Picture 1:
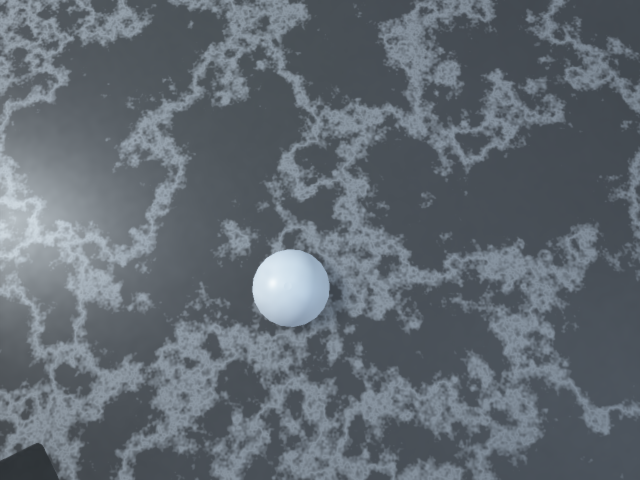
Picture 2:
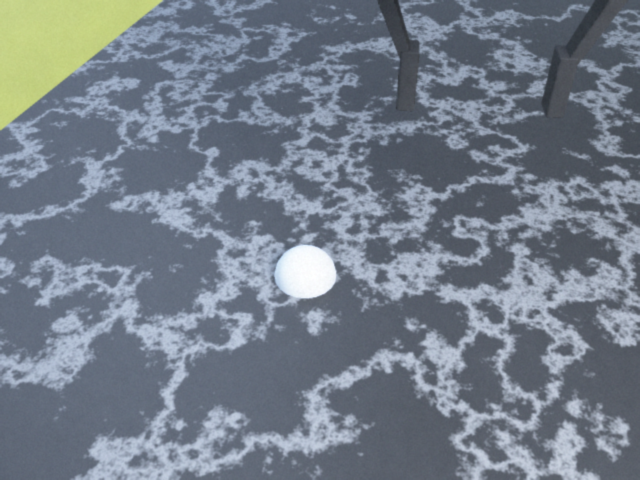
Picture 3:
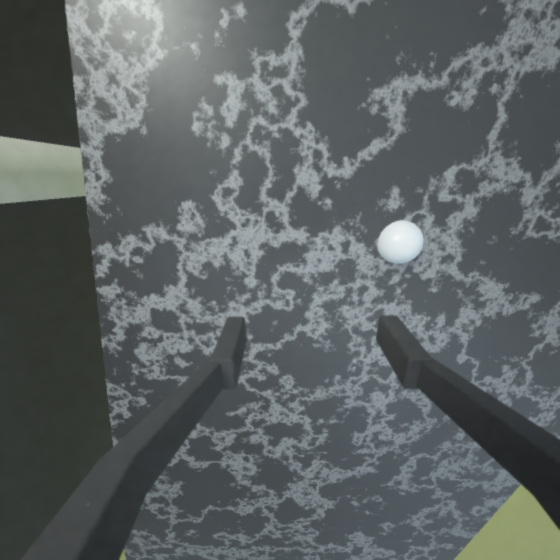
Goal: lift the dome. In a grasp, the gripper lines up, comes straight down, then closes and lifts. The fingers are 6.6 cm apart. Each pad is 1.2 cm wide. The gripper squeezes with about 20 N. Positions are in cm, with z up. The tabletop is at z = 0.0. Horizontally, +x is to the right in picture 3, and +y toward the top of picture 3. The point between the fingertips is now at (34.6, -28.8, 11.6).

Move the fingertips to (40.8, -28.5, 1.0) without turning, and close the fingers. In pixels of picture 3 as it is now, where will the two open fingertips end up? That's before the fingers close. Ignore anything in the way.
(331, 260) and (406, 259)

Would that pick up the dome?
No

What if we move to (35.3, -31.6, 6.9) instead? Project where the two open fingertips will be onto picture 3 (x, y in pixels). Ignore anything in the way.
(266, 324) and (358, 324)

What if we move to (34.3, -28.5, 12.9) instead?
(235, 339) and (380, 338)

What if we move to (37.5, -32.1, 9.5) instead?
(298, 355) and (403, 354)

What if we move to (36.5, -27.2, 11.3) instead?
(283, 297) and (417, 295)
